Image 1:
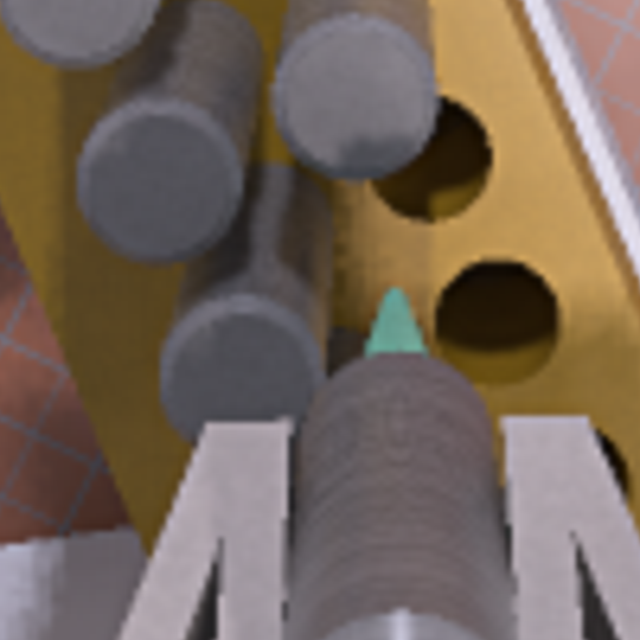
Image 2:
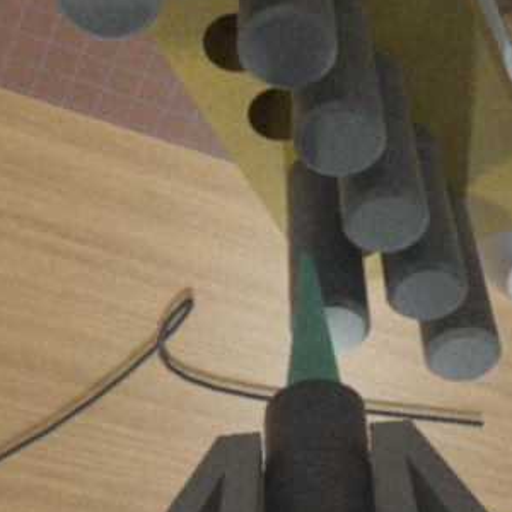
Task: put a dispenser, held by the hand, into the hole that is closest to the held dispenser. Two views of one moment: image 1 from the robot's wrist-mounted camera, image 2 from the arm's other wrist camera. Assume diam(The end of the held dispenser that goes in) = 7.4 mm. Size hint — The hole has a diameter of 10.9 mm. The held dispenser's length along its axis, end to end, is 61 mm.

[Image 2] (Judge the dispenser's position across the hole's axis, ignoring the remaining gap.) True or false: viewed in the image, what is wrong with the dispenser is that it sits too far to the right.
True

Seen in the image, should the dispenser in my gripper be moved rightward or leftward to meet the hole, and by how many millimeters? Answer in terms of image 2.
Leftward, 3.1 mm

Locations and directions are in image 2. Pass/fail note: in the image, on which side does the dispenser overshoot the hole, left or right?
Right
